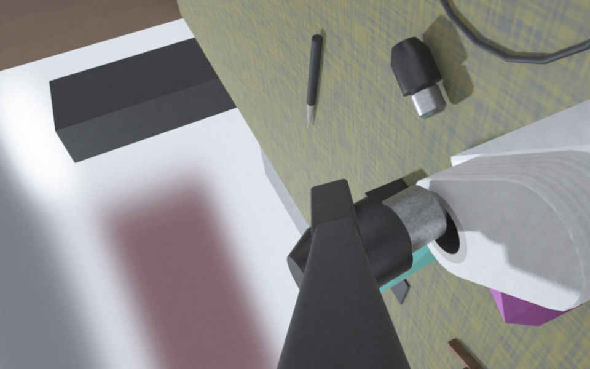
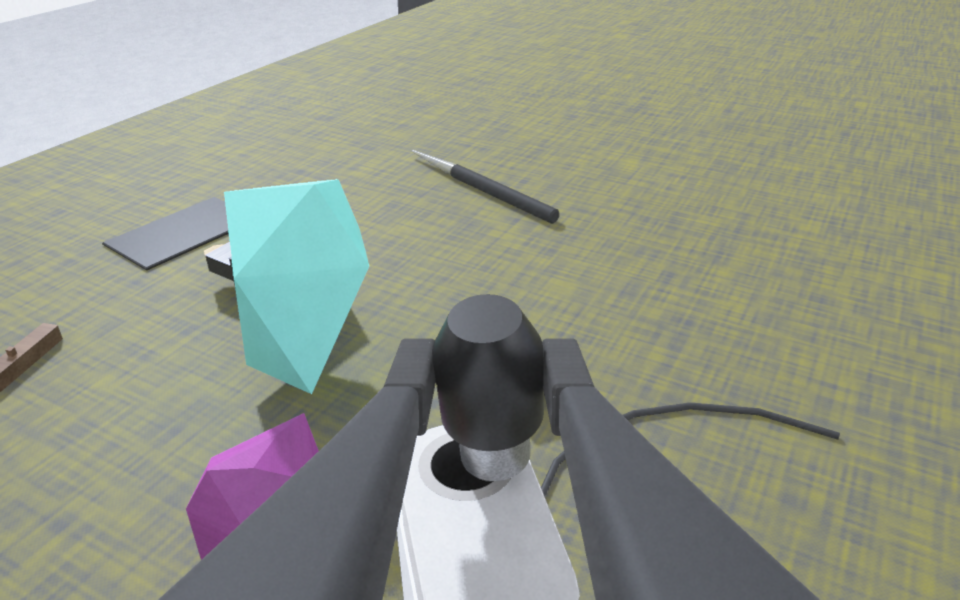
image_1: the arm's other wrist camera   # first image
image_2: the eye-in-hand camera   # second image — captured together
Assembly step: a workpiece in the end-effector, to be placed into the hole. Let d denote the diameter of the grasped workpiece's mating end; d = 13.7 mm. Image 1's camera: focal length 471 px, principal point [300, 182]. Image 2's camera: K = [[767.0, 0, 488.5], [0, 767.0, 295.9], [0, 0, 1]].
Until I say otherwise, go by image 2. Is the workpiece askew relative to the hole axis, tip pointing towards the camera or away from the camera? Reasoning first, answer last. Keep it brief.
If it were straight, the workpiece would be seen about 44° from end-on
It's seen about 39° from end-on
Its rear end leans 44 - 39 = 5° towards the camera, so its tip points away from the camera
So: away

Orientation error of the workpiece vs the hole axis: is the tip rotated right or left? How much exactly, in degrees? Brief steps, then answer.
Tip at [496, 459]
30 mm back along its center line: [487, 347]
If it were straight, that would be at [497, 336]
The difference has a component of 10.2 px left
At about 5.75 px/mm, that's 10.2 / 5.75 = 1.8 mm
Its rear end leans asin(1.8 / 30) = 3° that way, so its tip points right
So: 3° right
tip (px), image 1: [432, 206]
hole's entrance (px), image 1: [441, 227]
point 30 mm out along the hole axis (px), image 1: [330, 276]
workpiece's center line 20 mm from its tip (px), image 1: [364, 246]
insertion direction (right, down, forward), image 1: [0.91, -0.36, 0.22]
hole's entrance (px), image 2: [466, 463]
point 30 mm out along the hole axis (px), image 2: [463, 342]
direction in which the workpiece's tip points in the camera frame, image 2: [0.06, 0.78, 0.63]
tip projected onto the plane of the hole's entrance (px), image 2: [496, 463]
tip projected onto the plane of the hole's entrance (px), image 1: [436, 205]
